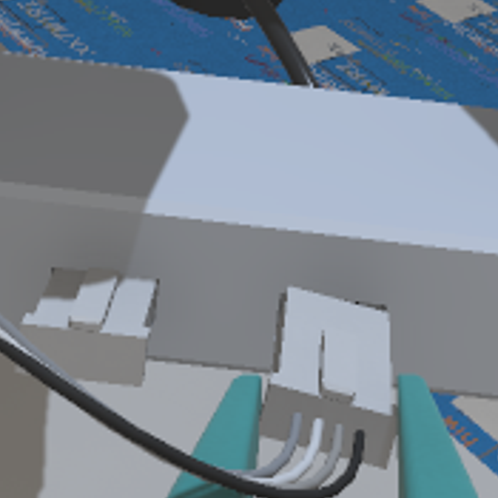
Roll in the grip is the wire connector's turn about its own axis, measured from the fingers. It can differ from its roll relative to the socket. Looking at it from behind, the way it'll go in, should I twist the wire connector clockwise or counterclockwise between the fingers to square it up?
counterclockwise

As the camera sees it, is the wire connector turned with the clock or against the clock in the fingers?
with

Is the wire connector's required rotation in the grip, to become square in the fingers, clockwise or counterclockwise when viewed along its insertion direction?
Counterclockwise

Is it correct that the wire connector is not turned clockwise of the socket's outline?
No

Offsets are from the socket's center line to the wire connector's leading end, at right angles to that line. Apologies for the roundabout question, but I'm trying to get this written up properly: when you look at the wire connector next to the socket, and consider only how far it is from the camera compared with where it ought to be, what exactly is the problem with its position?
It's too close to the camera

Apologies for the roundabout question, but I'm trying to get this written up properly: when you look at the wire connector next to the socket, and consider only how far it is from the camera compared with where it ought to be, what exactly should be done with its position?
Move it farther from the camera

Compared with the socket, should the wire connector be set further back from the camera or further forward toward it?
Further back
